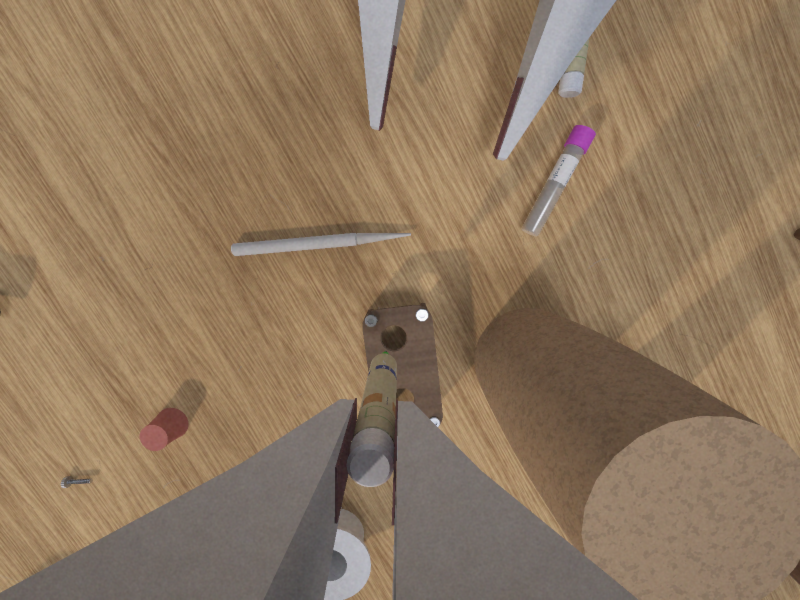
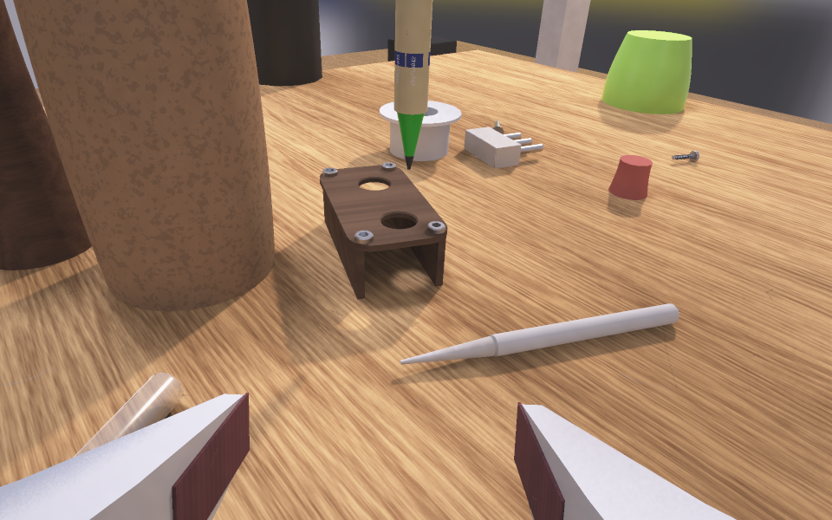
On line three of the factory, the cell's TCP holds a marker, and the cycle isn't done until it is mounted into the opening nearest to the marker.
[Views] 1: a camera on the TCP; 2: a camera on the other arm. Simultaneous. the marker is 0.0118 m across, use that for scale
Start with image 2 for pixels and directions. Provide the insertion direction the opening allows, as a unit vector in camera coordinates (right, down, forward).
[-0.04, 0.85, 0.52]
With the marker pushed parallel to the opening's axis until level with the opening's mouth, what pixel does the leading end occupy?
(407, 217)
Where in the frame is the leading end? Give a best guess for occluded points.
(408, 169)
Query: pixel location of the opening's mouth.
(398, 219)
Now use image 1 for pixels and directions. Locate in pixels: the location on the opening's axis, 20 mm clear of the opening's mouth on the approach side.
(393, 348)
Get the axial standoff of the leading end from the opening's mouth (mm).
20.2
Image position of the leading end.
(385, 351)
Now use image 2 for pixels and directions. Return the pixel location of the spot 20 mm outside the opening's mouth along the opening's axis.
(399, 171)
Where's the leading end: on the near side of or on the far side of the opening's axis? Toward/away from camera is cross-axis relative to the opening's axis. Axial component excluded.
Far side
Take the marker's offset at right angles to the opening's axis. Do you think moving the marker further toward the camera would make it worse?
No
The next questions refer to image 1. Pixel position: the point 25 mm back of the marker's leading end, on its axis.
(383, 368)
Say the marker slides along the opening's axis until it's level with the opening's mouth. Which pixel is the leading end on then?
(387, 341)
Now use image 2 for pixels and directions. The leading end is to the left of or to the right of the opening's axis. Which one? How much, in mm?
3.3 mm right
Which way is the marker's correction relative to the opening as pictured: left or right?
Left
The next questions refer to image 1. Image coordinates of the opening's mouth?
(394, 338)
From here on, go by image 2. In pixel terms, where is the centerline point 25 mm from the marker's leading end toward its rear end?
(411, 101)
